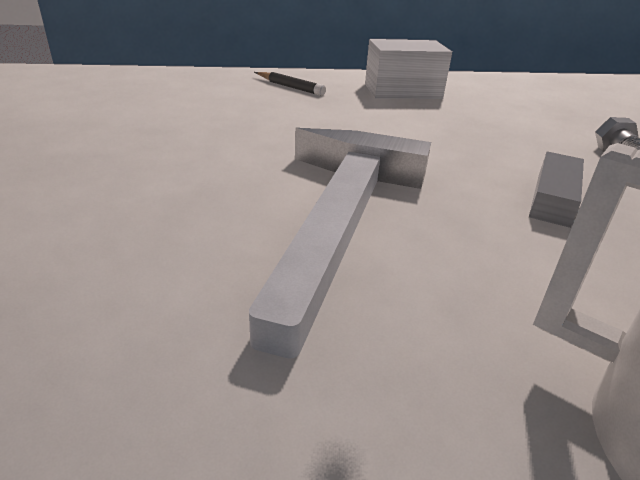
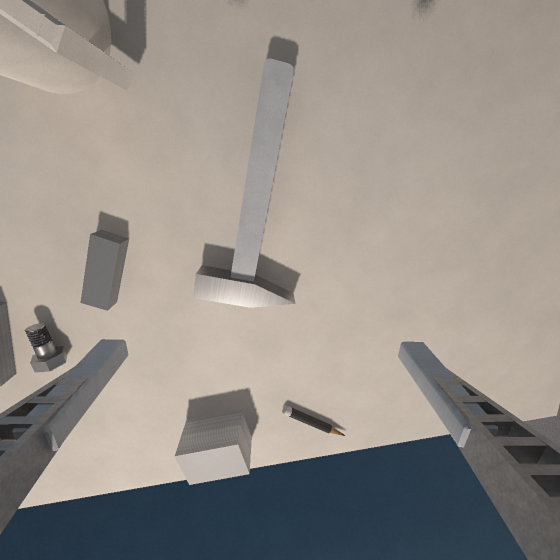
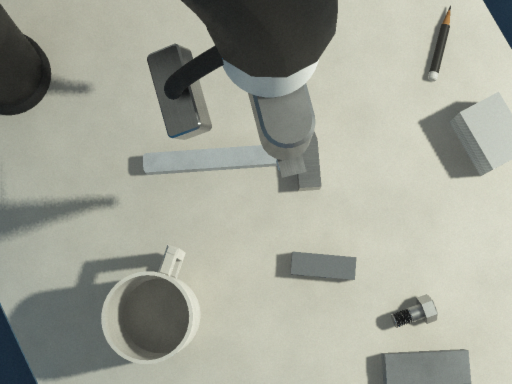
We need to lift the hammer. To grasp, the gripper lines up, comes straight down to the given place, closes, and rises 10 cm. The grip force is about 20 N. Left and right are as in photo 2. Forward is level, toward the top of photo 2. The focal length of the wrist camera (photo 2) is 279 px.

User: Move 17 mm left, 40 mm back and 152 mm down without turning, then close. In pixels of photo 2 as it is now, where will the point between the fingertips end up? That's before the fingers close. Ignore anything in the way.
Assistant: (249, 286)

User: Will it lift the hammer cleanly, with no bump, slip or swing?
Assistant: Yes.
